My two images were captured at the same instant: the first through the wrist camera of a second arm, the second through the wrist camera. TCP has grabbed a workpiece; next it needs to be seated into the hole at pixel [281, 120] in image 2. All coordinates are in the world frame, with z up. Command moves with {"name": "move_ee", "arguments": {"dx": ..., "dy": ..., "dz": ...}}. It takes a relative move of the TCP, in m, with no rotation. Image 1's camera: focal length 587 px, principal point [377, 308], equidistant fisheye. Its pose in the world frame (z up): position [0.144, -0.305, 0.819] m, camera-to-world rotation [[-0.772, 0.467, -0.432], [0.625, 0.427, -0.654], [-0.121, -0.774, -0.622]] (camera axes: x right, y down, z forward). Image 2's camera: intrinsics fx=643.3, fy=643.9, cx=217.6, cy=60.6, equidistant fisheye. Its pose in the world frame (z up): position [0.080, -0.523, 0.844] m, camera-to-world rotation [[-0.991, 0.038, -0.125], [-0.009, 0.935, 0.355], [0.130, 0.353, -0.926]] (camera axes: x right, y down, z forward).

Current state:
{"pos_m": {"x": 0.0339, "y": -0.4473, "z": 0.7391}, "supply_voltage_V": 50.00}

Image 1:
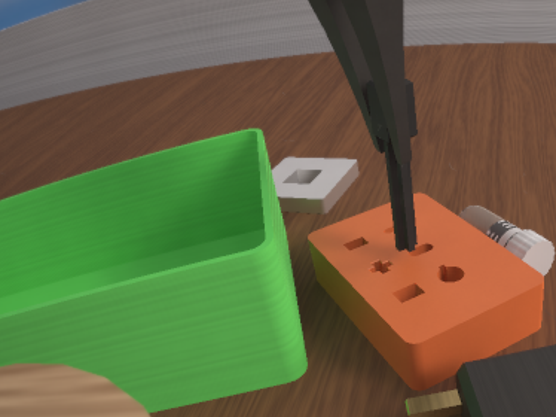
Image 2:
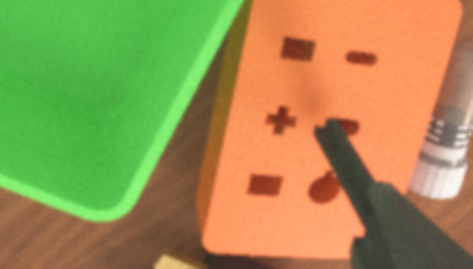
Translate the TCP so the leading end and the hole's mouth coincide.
{"name": "move_ee", "arguments": {"dx": 0.0116, "dy": -0.0018, "dz": -0.0037}}
